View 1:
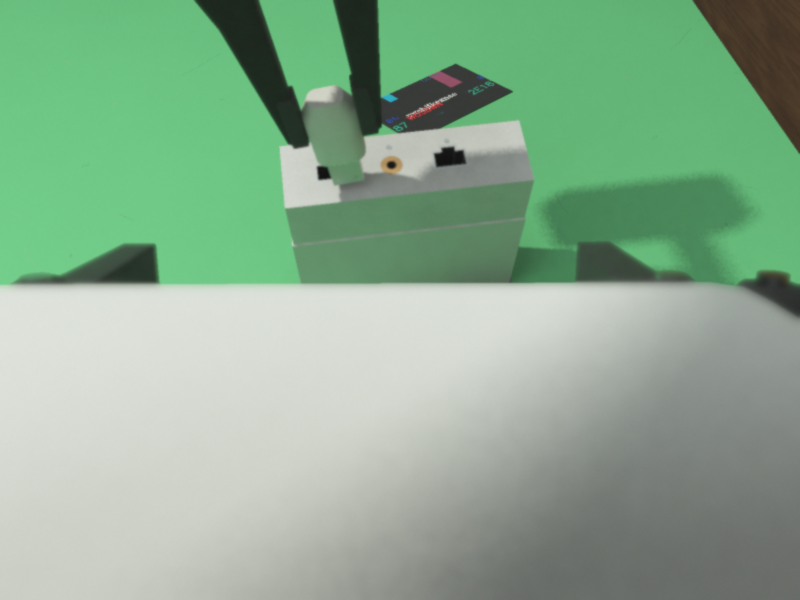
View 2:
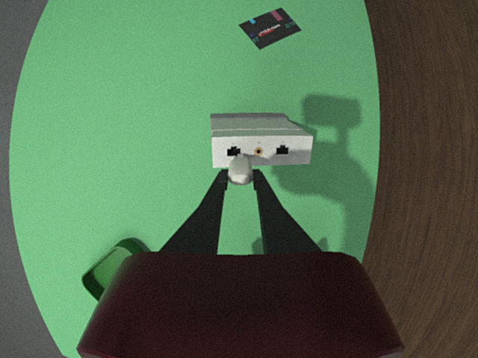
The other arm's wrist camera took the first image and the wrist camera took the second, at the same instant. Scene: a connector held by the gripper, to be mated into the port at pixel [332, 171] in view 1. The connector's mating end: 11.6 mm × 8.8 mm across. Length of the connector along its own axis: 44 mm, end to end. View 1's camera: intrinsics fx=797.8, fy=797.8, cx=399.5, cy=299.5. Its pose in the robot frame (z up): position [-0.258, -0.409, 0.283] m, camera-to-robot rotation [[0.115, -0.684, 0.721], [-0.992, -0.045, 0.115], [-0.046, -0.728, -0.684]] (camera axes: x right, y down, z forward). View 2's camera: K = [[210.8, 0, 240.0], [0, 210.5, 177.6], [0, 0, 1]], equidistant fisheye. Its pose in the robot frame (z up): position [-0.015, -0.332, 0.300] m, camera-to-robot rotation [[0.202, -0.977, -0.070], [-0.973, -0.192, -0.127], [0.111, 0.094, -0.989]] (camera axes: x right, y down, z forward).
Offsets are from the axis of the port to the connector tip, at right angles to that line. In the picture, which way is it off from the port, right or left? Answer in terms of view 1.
right
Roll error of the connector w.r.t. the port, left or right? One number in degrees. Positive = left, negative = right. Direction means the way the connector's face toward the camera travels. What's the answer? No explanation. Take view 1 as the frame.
0
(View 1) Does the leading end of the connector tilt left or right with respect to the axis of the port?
right
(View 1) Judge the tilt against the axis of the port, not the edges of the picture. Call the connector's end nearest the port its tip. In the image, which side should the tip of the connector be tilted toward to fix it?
Left
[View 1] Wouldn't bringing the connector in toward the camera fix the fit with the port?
No
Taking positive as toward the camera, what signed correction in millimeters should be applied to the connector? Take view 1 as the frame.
-5.9 mm
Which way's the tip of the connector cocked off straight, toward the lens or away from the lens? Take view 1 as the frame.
Toward
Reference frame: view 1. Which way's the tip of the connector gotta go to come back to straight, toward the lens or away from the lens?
Away
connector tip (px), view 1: (348, 176)
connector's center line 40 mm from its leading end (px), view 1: (327, 104)
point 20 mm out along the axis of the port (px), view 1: (328, 138)
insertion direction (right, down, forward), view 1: [0.00, 0.45, 0.89]
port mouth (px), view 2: (233, 152)
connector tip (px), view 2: (240, 159)
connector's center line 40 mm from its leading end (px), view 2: (240, 177)
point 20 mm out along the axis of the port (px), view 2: (235, 160)
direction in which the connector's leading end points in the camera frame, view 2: [0.00, -0.40, 0.91]
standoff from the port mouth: 4.2 mm
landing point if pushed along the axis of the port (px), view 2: (239, 158)
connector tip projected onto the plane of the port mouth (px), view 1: (349, 182)
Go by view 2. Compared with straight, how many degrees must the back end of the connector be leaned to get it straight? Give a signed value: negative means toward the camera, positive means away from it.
+4°
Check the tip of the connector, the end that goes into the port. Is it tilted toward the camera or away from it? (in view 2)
Away from it
